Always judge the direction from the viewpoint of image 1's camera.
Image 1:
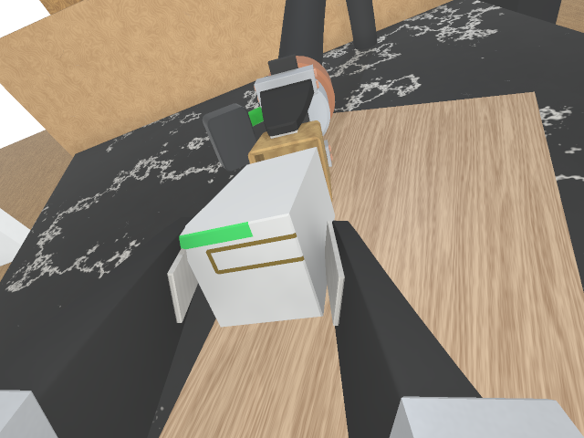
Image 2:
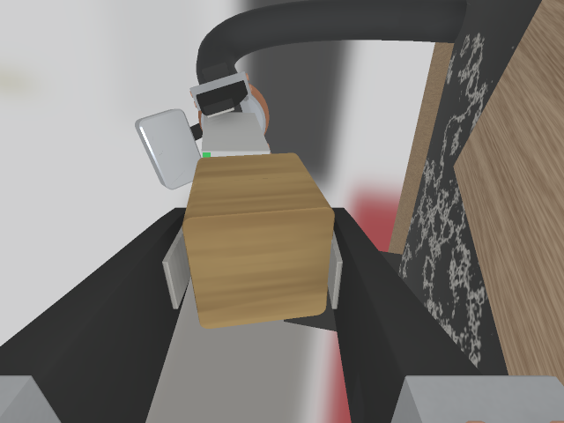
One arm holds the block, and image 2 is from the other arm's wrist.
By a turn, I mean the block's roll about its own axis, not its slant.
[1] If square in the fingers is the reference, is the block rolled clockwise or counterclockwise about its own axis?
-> counterclockwise

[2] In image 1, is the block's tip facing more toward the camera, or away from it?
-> away
